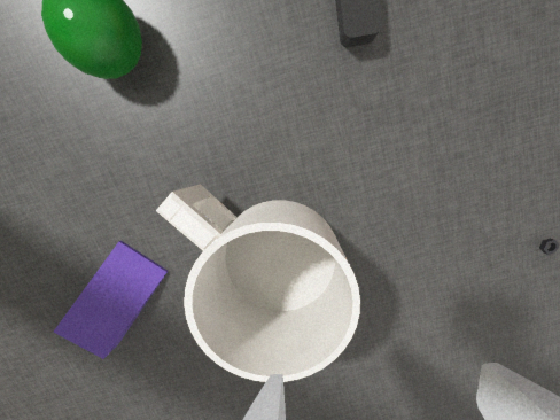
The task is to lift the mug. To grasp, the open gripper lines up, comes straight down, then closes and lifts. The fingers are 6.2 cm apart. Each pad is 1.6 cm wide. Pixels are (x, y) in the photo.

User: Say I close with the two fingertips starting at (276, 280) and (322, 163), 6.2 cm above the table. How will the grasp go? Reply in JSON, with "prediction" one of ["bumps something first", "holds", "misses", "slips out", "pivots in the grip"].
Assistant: {"prediction": "holds"}
